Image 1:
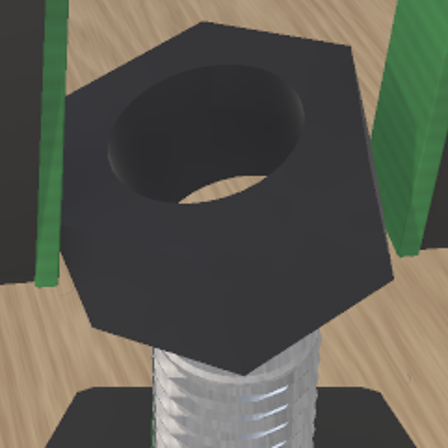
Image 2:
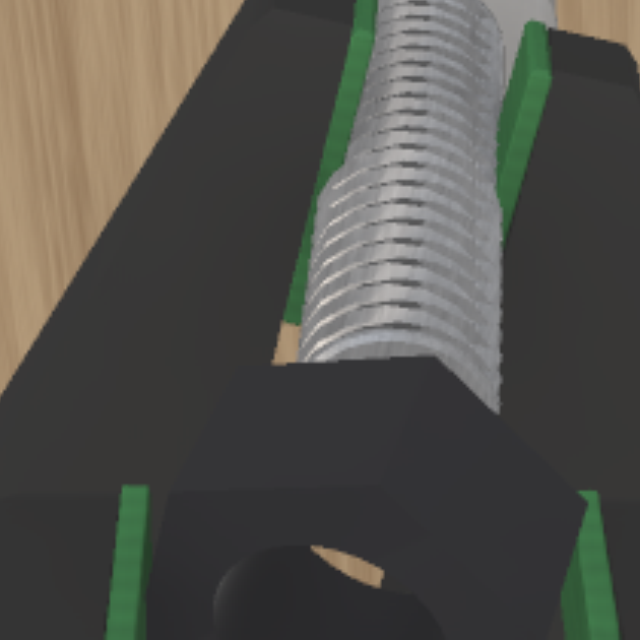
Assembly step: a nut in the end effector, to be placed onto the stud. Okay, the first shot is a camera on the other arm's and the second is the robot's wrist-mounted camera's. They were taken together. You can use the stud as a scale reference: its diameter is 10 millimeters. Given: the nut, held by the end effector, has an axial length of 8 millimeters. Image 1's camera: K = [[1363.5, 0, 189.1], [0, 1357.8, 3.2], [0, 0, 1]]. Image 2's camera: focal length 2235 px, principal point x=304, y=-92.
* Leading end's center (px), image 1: x=239, y=242
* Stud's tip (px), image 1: x=236, y=314
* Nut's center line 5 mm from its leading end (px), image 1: x=219, y=178
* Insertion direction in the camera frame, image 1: [0.00, 0.83, 0.56]
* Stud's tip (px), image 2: x=394, y=418
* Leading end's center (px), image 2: x=389, y=504
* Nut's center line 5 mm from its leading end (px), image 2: x=356, y=583
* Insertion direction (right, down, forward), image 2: [0.08, -0.47, 0.88]
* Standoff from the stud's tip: 5.6 mm
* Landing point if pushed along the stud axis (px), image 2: x=395, y=417
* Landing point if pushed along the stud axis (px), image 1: x=237, y=313
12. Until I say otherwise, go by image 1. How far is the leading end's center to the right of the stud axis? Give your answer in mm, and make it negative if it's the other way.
+0.1
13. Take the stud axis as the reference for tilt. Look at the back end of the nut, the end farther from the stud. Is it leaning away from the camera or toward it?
Toward it
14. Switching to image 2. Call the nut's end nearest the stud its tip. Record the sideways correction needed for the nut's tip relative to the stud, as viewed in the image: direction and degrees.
Left, 13°
